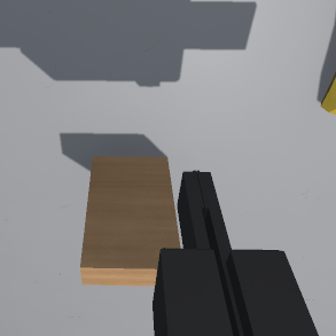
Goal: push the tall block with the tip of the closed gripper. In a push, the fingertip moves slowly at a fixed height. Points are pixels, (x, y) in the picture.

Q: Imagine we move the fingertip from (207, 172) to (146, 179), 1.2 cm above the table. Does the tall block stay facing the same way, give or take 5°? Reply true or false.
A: true
